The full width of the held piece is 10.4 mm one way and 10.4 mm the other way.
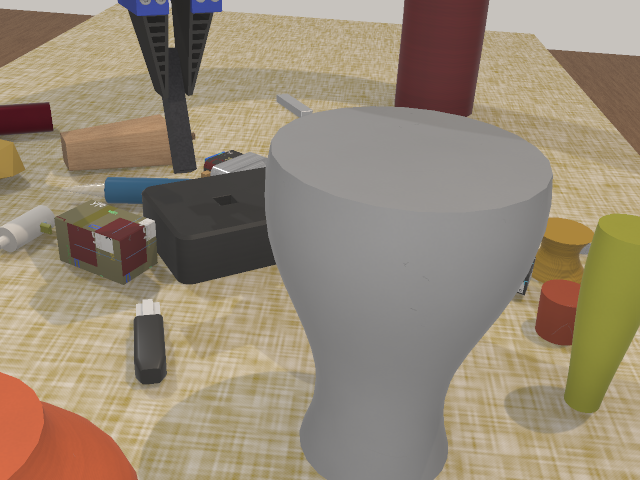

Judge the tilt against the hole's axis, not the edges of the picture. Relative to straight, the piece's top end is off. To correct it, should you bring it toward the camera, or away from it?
toward
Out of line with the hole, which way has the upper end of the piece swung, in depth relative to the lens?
Away from the lens
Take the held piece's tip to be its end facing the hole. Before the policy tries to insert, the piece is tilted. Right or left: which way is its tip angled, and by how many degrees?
Right, 8 degrees
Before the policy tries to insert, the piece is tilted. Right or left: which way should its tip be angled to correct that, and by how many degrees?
Left, 8 degrees
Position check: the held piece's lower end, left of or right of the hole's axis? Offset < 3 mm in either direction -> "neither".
left
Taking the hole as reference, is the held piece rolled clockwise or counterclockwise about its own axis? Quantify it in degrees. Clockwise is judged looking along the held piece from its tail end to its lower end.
counterclockwise, 1°
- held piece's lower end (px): x=185, y=171
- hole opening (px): x=225, y=200
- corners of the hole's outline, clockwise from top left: x=212, y=197, x=230, y=194, x=238, y=202, x=220, y=205
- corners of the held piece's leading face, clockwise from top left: x=174, y=173, x=180, y=171, x=196, y=169, x=190, y=172
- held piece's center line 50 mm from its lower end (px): x=171, y=85
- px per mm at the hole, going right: 1.7
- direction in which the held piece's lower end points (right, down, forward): [0.16, 0.99, -0.01]
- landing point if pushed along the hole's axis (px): x=186, y=201
